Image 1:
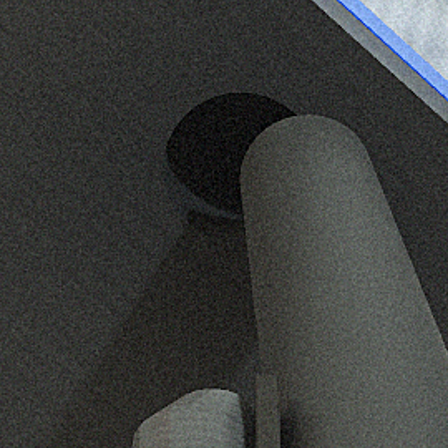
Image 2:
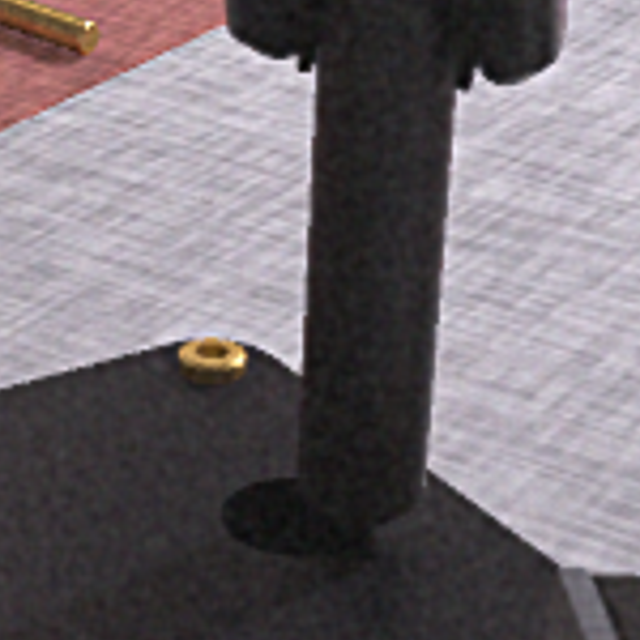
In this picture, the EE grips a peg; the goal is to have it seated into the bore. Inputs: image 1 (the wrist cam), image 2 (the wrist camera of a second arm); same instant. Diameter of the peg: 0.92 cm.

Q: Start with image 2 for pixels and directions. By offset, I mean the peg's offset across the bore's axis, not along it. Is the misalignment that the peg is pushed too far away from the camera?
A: No

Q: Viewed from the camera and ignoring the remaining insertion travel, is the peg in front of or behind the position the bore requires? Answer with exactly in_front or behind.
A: in_front

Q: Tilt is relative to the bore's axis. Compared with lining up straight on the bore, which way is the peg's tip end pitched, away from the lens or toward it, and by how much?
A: Away from the lens, 5.5°

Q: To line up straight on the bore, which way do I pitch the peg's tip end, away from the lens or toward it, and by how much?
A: Toward the lens, 5.5°

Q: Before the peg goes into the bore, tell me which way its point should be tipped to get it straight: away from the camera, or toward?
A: Toward

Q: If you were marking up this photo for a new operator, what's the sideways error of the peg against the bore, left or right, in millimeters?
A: Right, 4.4 mm

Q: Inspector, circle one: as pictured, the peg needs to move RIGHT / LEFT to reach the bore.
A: Left

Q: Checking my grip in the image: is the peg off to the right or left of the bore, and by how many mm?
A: Right, 4.4 mm
